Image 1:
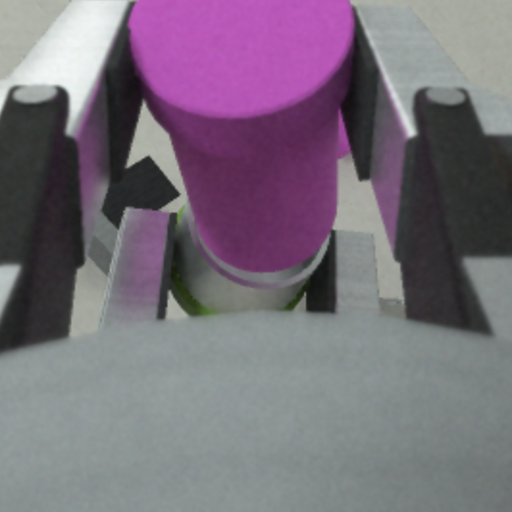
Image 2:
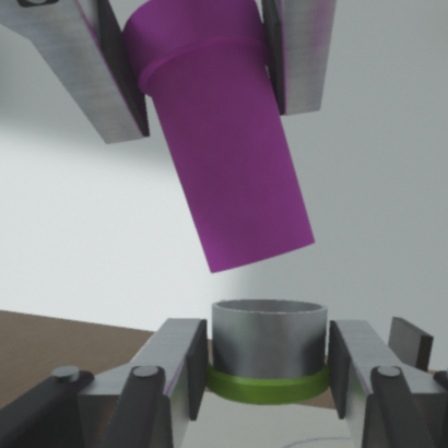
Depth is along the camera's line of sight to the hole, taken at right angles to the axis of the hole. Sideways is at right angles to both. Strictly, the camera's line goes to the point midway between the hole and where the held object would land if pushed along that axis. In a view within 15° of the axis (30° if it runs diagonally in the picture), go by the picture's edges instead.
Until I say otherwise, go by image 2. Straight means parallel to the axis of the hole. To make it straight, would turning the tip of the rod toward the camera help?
Yes

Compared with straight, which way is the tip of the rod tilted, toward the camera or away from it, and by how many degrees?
Away from the camera, 2°

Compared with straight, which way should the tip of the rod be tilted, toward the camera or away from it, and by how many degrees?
Toward the camera, 2°

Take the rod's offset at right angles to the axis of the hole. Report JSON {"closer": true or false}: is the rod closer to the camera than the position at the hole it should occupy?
{"closer": true}

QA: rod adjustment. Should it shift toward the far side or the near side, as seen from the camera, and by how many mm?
Far side, 4.0 mm

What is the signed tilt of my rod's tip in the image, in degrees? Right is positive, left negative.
19°

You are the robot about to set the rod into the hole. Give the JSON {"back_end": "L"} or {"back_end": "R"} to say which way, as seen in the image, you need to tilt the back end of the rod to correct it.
{"back_end": "R"}

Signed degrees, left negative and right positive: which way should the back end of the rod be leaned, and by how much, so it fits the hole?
+19°

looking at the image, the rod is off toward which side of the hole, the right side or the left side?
the left side

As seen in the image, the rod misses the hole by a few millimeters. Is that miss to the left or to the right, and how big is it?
To the left, 2.3 mm
